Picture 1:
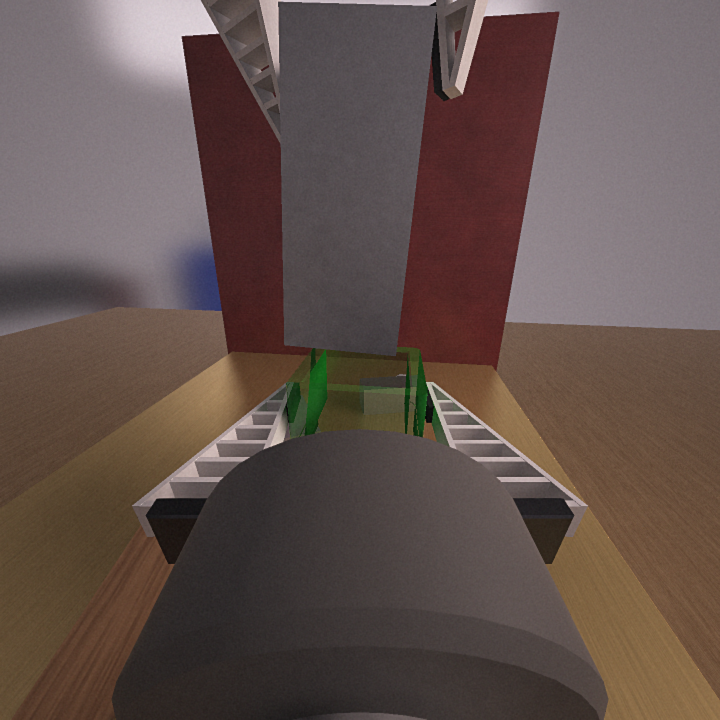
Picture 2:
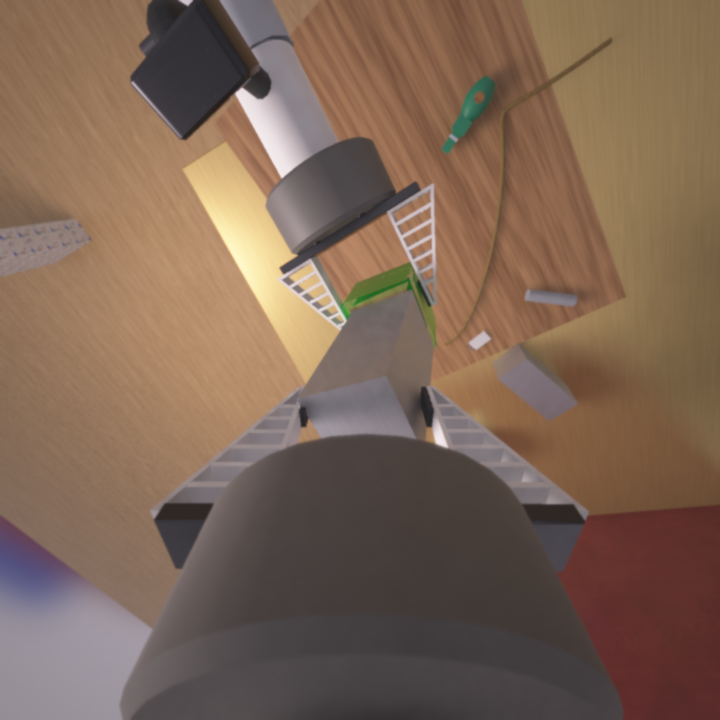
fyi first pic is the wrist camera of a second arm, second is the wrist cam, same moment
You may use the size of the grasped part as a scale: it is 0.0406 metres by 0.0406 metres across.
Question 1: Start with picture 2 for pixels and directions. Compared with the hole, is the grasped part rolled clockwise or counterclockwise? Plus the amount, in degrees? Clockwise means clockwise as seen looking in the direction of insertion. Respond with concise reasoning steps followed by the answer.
Across its leading end, its midline runs from (365,337) to (423,318)
Matched to the hole, that would run from (365,336) to (423,319)
So it's rolled about 1° counterclockwise
Answer: 1 degree counterclockwise
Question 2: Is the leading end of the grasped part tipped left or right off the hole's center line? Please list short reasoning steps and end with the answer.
Leading end at (393,328)
50 mm back along its center line: (379,369)
If it were straight, that would be at (384,368)
The difference has a component of 4.5 px left
At about 1.92 px/mm, that's 4.5 / 1.92 = 2.3 mm
Its rear end leans asin(2.3 / 50) = 3° that way, so its leading end points right
Answer: right
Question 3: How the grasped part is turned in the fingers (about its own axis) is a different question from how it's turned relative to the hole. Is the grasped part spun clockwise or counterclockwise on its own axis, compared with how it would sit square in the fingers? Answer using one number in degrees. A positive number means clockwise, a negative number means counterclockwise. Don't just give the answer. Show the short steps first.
Across its leading end, its midline runs from (365,337) to (423,318)
Square in the fingers, that would run from (363,325) to (425,331)
So it's rolled about 24° counterclockwise
Answer: -24
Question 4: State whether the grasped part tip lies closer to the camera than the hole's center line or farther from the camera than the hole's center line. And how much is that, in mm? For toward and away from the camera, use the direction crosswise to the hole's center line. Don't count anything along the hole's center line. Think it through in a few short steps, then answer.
Picture 2: leading end at (393,328), hole at (388,326)
Picture 1: leading end at (347,334), hole at (362,364)
Let g be the gap along the axis, d the offset away from picture 2's camera, and s the offset to the right in picture 2
s ≈ 3.3 mm
In picture 2 it looks 0.5 mm out along the axis: 0.42 g + 0.91 d - 0.02 s = 0.5
In picture 1 it looks 12.4 mm out along the axis: 0.93 g + 0.29 d + 0.24 s = 12.4
Solving: g = 14.4 mm, d = -6.0 mm
Answer: 6.0 mm closer
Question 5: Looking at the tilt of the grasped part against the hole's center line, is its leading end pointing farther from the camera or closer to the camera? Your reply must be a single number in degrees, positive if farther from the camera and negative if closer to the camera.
-2
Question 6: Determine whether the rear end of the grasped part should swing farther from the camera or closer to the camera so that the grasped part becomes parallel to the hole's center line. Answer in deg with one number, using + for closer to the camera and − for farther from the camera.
2
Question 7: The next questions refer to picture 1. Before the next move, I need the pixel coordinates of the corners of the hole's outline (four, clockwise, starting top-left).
(326,347), (407,351), (410,387), (303,381)
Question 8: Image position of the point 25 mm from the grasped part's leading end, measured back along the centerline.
(350,273)
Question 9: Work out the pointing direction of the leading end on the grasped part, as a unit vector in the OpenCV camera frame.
[-0.07, 0.93, 0.37]
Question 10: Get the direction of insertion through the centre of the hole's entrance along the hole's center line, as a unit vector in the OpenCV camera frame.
[-0.01, 0.93, 0.36]
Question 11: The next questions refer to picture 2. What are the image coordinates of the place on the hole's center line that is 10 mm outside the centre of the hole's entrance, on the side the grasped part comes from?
(387,332)
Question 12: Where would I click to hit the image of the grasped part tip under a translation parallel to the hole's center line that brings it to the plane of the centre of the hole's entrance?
(395,319)
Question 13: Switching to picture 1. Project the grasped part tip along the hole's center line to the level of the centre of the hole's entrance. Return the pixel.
(347,366)
